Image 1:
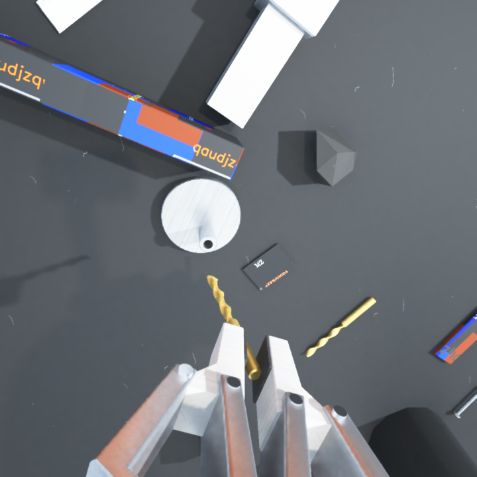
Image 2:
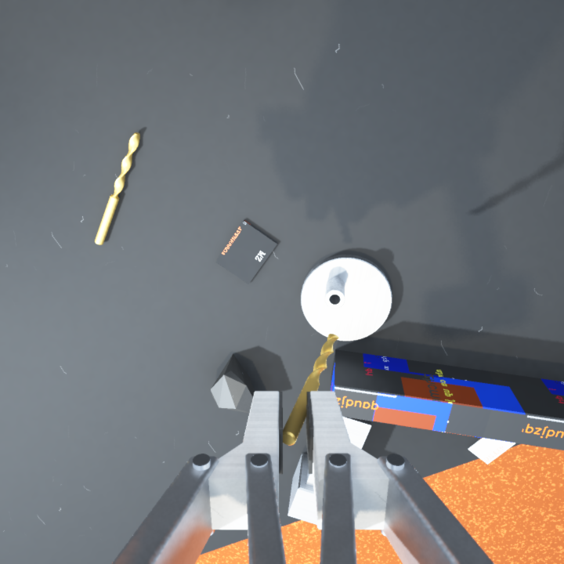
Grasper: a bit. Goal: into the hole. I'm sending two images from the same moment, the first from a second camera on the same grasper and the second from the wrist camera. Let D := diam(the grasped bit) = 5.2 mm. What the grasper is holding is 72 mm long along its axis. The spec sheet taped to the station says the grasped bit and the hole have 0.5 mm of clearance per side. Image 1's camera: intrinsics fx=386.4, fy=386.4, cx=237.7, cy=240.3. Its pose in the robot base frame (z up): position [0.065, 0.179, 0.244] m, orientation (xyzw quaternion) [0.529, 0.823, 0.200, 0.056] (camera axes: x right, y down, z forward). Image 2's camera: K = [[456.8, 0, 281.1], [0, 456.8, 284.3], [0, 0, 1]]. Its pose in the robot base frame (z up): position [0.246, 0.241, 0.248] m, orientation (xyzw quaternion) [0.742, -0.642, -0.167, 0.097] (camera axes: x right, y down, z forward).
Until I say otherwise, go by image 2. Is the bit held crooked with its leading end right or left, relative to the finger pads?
Right
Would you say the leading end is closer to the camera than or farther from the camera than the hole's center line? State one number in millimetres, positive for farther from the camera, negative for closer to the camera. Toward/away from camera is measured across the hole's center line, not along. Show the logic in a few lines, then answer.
Image 2: leading end at (333, 336), hole at (334, 299)
Image 1: leading end at (211, 277), hole at (208, 244)
Let g be the gap along the axis, d the offset away from image 2's camera, and s the offset to the right in image 2
s ≈ 0.2 mm
In image 2 it looks 16.7 mm out along the axis: 0.39 g + 0.92 d = 16.7
In image 1 it looks 17.8 mm out along the axis: 0.4 g - 0.84 d - 0.36 s = 17.8
Solving: g = 43.8 mm, d = -0.4 mm
So: -0.4
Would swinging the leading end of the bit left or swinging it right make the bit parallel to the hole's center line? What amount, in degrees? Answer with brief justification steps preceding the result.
Leading end at (333, 336)
50 mm back along its center line: (305, 399)
If it were straight, that would be at (331, 402)
The difference has a component of 25.9 px left
At about 2.84 px/mm, that's 25.9 / 2.84 = 9.1 mm
Its rear end leans asin(9.1 / 50) = 10° that way, so its leading end points right
So: 10 degrees left
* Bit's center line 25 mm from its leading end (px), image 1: (223, 304)
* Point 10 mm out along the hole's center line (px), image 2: (334, 306)
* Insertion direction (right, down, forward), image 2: [0.12, -0.36, 0.93]
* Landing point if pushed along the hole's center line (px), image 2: (335, 298)
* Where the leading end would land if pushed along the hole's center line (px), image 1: (207, 244)
